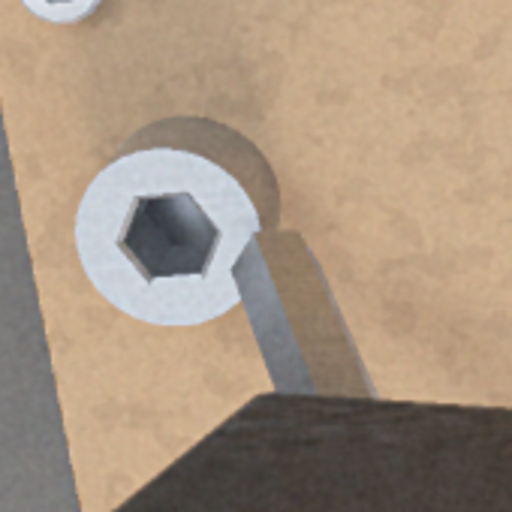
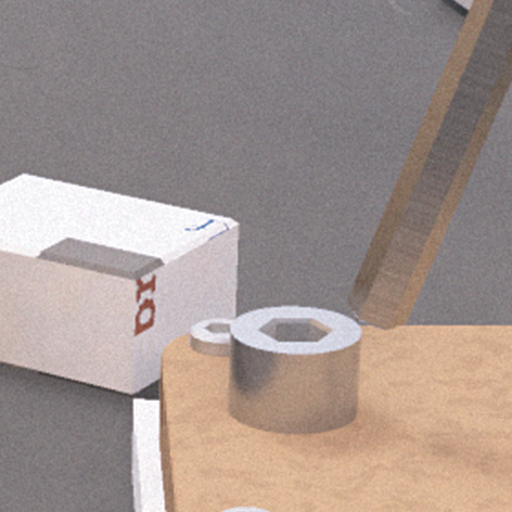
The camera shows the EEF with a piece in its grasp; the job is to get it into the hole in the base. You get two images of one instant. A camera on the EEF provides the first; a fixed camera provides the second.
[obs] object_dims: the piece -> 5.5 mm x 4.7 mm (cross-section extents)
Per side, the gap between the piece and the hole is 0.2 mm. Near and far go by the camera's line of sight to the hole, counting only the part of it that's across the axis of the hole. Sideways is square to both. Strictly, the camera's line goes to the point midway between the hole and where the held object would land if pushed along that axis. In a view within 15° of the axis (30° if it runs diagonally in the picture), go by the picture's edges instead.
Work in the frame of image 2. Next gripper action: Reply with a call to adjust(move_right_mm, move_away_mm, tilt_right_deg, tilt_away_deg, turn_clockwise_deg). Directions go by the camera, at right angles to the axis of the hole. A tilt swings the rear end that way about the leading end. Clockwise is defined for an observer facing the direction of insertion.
adjust(-6.7, 1.0, -18, 6, -9)
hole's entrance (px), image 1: (168, 238)
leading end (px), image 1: (274, 265)
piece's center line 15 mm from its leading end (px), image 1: (318, 372)
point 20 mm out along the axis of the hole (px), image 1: (95, 356)
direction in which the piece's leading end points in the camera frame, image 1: [-0.31, -0.43, 0.85]
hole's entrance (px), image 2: (295, 329)
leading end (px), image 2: (374, 315)
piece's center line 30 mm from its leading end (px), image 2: (504, 12)
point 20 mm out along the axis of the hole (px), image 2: (304, 112)
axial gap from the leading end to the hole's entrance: 0.20 cm
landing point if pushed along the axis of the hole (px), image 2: (373, 337)
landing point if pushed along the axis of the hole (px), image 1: (279, 254)
